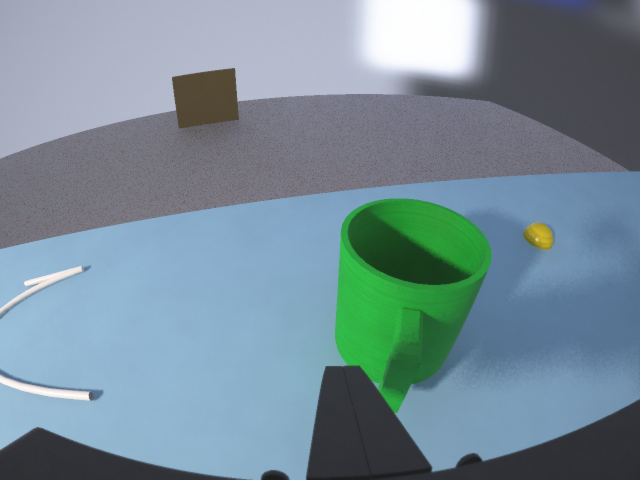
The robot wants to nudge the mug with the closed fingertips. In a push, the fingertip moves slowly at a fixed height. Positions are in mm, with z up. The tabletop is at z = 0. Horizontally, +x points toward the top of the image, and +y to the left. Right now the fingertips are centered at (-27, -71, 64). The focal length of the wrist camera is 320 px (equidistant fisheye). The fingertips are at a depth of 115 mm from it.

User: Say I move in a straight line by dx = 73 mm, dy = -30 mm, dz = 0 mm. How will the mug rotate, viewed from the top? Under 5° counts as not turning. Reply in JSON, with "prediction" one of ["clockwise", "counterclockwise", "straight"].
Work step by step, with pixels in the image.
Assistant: The push goes from (342, 384) to (390, 264).
In the image, it goes mostly up.
The center of mass is at (402, 307). Projected to the push's height, it's at (411, 270).
The push's line passes left of the center of mass.
Pushing up, left of the center of mass, turns it clockwise.
Answer: {"prediction": "clockwise"}
